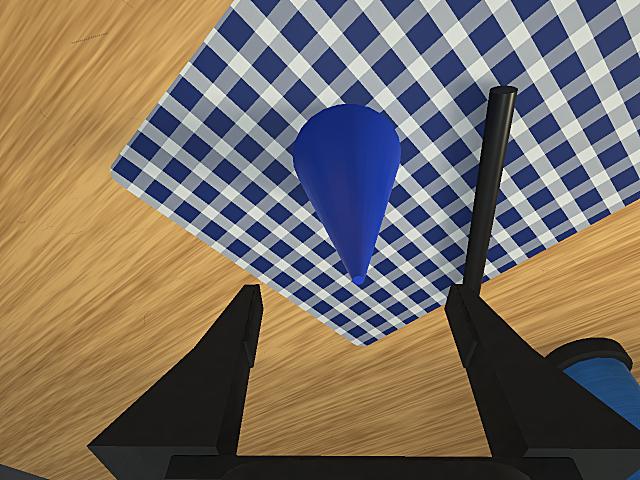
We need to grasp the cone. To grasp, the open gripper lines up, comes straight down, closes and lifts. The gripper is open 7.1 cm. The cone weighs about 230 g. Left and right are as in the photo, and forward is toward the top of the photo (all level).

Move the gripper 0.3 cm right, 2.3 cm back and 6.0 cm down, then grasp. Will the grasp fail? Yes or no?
No
